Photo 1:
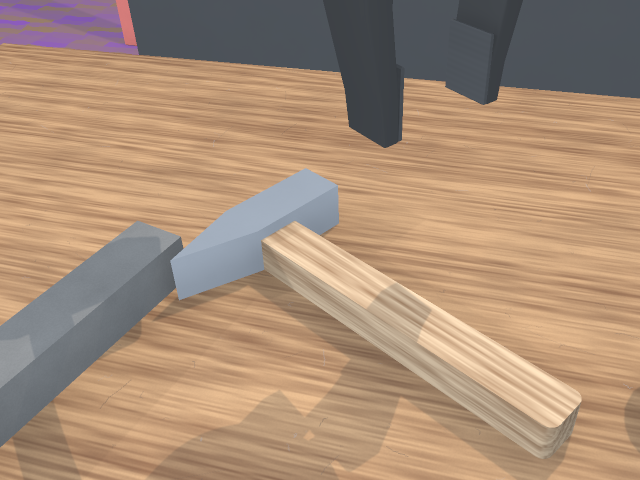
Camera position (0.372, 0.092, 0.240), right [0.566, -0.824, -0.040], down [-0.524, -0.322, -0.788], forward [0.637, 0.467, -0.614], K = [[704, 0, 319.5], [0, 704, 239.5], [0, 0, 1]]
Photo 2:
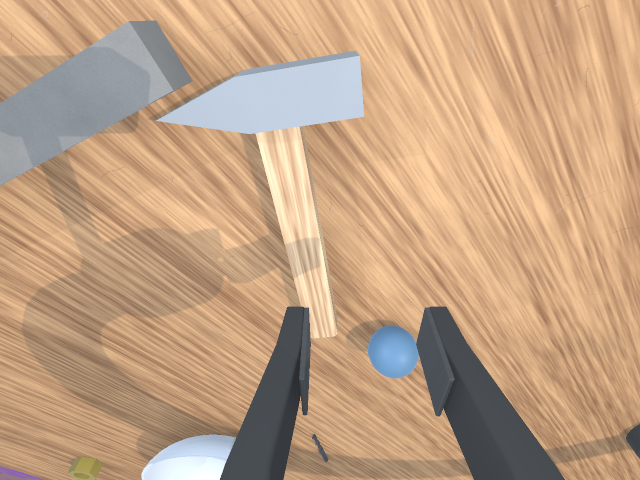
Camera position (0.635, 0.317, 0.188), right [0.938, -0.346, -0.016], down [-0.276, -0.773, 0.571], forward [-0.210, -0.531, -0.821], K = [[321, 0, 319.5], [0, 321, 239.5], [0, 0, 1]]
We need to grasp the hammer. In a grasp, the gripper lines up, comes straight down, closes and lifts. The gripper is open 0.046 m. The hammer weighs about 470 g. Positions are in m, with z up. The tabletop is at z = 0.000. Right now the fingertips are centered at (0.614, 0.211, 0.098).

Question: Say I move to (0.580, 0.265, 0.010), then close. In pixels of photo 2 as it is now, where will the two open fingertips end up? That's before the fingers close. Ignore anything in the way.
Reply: (227, 161) and (306, 160)

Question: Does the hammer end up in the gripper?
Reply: No.
